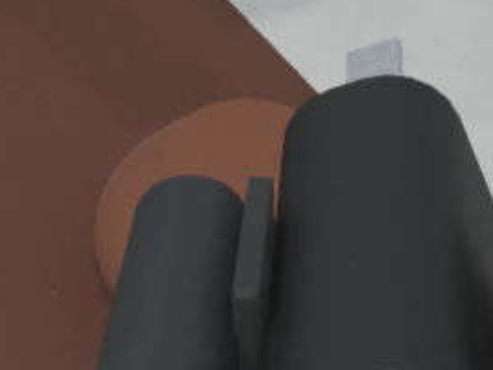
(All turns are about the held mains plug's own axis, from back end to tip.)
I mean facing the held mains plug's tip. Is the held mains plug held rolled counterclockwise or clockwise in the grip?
clockwise
